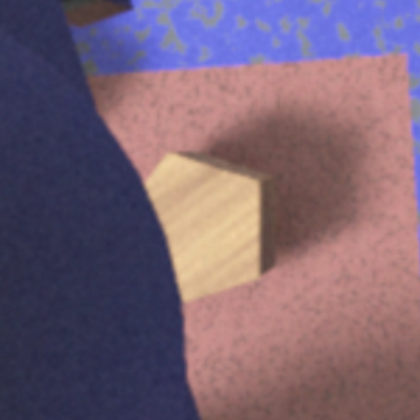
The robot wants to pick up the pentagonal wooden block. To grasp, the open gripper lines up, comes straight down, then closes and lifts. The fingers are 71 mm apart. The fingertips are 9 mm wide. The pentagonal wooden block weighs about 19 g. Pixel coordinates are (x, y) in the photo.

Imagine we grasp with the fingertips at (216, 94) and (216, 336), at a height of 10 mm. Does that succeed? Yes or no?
Yes
